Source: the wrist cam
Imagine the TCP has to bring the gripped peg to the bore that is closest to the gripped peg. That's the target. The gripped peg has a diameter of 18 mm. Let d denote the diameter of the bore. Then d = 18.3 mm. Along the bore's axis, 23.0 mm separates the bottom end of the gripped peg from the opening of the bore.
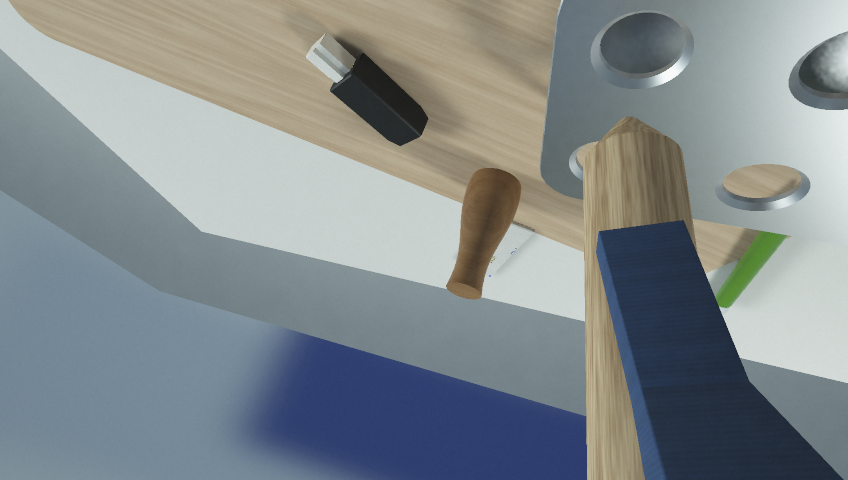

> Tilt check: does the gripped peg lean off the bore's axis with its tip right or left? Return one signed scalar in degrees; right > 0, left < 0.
-9
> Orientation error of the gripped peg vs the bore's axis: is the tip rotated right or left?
Left
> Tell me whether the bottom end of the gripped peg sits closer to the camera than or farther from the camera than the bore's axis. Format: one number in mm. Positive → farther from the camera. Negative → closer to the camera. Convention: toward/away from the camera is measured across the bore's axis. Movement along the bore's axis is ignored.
-0.9
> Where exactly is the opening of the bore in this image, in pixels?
[639, 52]
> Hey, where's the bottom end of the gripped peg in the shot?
[627, 123]
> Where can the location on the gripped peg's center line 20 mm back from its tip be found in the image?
[634, 201]
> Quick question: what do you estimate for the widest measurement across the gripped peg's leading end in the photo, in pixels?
21 px
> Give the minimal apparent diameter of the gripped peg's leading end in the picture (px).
13 px
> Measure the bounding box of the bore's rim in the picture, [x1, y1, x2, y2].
[598, 17, 684, 83]
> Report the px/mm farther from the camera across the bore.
3.7
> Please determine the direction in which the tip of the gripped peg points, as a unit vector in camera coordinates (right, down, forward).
[0.16, -0.86, 0.49]
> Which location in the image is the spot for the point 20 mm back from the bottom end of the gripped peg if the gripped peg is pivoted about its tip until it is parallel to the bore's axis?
[615, 200]
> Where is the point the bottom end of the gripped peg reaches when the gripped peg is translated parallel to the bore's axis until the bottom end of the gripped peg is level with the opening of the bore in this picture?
[639, 49]
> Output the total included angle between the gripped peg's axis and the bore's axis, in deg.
9°
